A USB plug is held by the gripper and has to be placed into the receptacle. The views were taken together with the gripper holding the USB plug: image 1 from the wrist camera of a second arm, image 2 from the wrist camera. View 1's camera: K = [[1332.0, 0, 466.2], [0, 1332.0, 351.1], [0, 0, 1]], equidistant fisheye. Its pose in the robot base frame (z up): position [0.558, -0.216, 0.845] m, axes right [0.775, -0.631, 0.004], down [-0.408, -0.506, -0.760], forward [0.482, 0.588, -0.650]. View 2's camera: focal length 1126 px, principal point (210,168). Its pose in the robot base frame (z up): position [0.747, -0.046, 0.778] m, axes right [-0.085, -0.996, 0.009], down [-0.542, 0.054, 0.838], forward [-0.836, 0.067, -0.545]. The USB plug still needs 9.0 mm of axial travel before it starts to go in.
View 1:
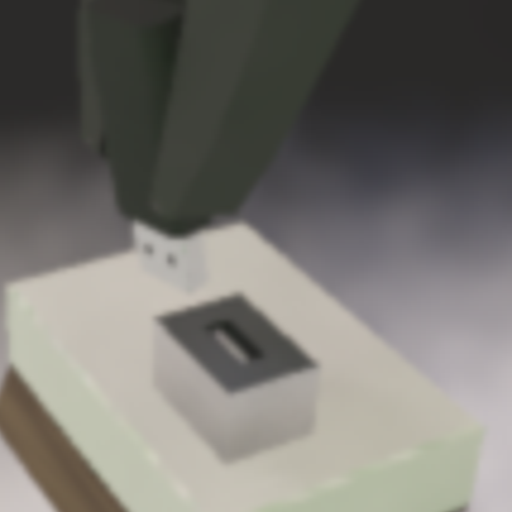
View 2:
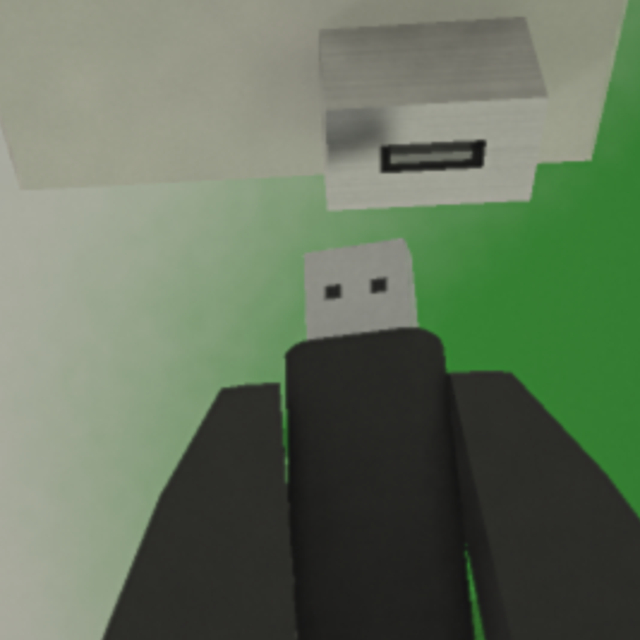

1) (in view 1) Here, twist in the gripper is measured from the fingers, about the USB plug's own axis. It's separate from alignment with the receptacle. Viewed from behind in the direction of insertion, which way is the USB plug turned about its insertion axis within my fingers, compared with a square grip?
Anticlockwise
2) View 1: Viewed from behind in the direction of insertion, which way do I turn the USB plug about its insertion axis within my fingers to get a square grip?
Clockwise
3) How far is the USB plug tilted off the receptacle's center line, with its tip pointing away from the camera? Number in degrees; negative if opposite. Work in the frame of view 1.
4
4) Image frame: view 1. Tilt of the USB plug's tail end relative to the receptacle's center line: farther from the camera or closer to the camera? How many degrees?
4° closer
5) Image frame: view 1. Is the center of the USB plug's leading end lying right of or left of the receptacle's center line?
left
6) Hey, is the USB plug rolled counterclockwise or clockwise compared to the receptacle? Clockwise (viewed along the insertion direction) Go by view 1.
counterclockwise
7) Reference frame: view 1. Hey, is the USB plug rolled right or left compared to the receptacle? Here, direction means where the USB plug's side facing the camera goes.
right
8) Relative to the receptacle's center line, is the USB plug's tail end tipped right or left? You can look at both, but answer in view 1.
left
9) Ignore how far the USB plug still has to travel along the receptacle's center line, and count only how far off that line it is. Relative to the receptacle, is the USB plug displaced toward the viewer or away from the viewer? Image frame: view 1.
Away from the viewer
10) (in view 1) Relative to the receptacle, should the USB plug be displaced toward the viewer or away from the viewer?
Toward the viewer
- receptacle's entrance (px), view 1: (234,340)
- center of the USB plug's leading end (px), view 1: (174,276)
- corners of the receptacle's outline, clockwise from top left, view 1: (203,326), (228,318), (267,356), (241,364)
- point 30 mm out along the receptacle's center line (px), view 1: (244,179)
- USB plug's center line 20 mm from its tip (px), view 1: (157,172)
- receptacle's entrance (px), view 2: (432,156)
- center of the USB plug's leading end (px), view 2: (357,253)
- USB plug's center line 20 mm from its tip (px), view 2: (368,416)
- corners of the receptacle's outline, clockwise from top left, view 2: (380,145), (487,139), (483,168), (379,173)
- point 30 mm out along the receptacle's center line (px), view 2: (470,373)
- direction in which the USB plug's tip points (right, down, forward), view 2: [0.01, -0.84, 0.55]
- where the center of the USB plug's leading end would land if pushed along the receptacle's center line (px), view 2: (351,196)
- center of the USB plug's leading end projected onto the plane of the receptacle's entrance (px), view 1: (173,322)
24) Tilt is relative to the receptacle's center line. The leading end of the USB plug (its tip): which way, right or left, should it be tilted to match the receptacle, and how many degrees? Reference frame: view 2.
Left, 2°
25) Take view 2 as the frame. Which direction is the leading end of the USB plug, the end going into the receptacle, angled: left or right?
right
